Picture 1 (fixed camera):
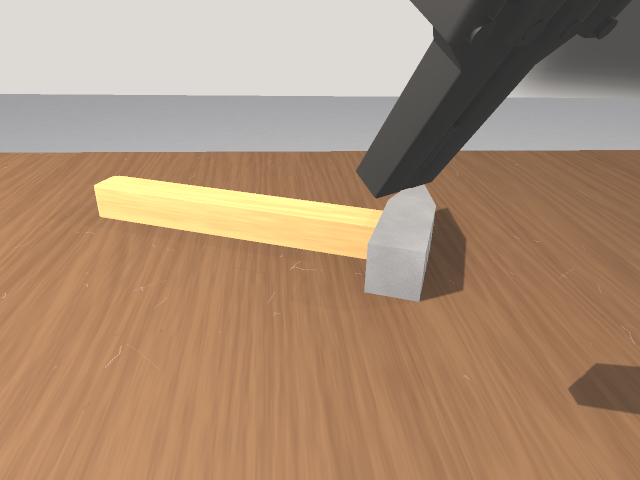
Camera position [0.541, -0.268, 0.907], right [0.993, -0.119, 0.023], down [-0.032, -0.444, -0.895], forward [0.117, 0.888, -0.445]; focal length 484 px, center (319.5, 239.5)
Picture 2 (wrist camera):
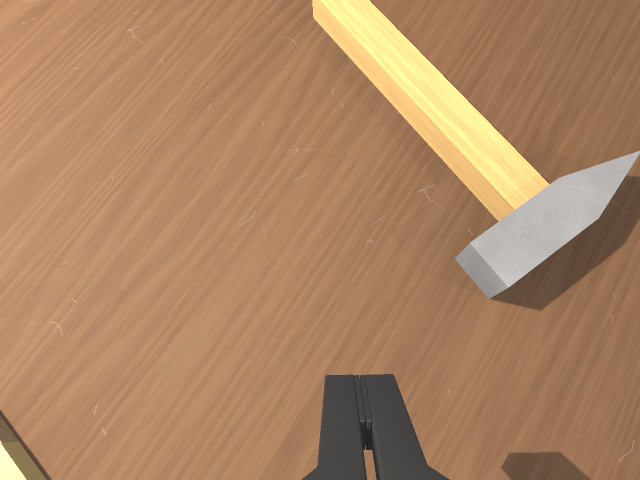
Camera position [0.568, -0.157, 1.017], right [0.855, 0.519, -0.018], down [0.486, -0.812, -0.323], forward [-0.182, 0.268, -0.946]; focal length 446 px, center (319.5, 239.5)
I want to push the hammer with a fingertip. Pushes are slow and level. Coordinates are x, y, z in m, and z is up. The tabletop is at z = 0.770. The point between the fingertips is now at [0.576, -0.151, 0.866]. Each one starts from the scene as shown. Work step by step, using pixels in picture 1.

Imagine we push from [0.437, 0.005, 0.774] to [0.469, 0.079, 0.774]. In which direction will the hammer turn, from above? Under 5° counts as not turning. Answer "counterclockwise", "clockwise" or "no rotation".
Center of mass: [385, 233]
Path: [88, 241] to [164, 195]
Looking along the push, its line passes 0.170 m left of the center of mass.
Pushing on the left turns it clockwise.
Answer: clockwise

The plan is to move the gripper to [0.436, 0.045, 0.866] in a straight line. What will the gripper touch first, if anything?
Path of the gripper's tip: [395, 176] to [78, 71]
Height above the table: 0.096 m to 0.096 m
Nothing is in the way.
Answer: Nothing

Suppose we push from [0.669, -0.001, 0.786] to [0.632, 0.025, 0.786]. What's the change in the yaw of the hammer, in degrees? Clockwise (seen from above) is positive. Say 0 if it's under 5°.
Center of mass: [385, 233]
Path: [466, 217] to [398, 203]
Looking along the push, its line passes 0.045 m right of the center of mass.
Pushing on the right turns it counterclockwise.
Answer: -24

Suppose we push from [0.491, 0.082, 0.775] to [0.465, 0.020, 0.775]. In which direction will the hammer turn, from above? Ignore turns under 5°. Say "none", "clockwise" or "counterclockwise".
Center of mass: [385, 233]
Path: [195, 192] to [141, 228]
Looking along the push, its line passes 0.151 m right of the center of mass.
Pushing on the right turns it counterclockwise.
Answer: counterclockwise

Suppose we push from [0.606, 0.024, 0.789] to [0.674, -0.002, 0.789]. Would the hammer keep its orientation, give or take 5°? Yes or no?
Center of mass: [385, 233]
Path: [361, 201] to [475, 214]
Looking along the push, its line passes 0.035 m left of the center of mass.
Pushing on the left turns it clockwise.
Answer: No
